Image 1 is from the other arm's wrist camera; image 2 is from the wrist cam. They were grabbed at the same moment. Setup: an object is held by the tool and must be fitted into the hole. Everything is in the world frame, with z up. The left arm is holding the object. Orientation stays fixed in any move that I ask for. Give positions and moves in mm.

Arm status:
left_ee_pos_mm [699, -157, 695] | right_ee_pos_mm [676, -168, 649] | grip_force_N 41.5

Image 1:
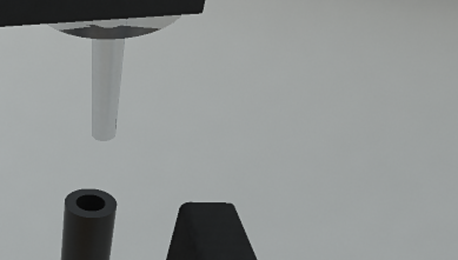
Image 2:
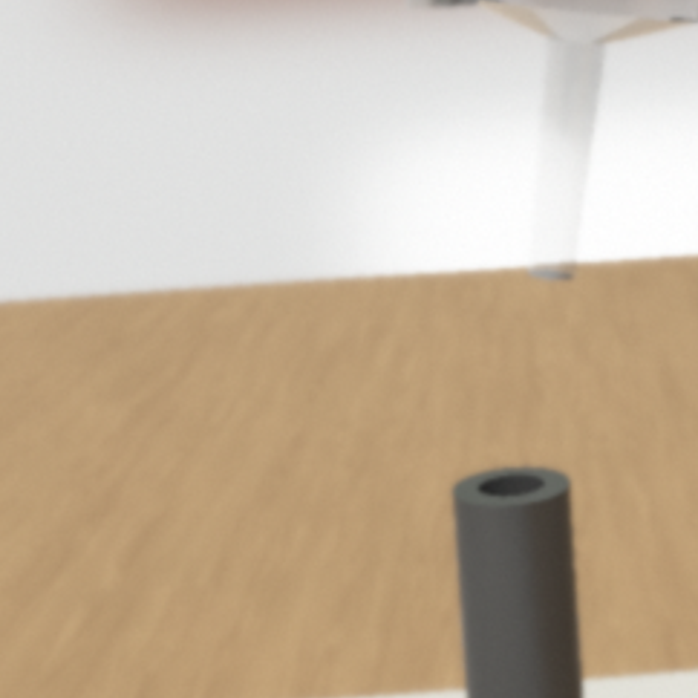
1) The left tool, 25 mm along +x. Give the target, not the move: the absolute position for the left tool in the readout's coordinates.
[724, -157, 695]

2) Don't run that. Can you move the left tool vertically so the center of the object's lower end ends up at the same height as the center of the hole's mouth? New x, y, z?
[699, -157, 676]

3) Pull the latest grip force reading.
41.5 N
